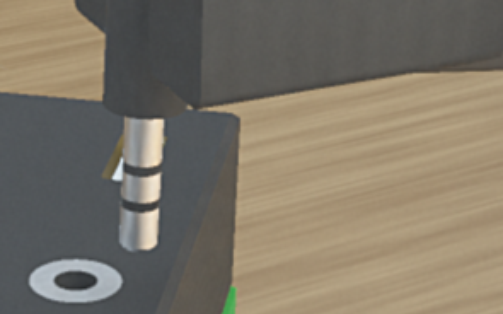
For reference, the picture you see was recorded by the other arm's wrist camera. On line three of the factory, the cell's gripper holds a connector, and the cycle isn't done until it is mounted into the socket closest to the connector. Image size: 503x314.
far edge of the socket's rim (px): (76, 270)

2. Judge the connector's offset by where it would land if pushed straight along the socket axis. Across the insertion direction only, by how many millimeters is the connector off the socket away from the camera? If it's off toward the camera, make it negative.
+1.3 mm
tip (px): (137, 246)

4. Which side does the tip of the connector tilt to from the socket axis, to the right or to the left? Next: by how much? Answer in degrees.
left, 1 degree

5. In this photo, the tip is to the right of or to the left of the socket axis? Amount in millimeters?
right, 5.7 mm

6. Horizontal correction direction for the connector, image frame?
left
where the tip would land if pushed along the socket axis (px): (137, 275)
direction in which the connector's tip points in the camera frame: [-0.05, 0.88, 0.48]
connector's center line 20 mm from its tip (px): (148, 39)
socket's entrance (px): (75, 281)
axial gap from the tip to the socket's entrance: 3.0 mm
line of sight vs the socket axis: 63 degrees
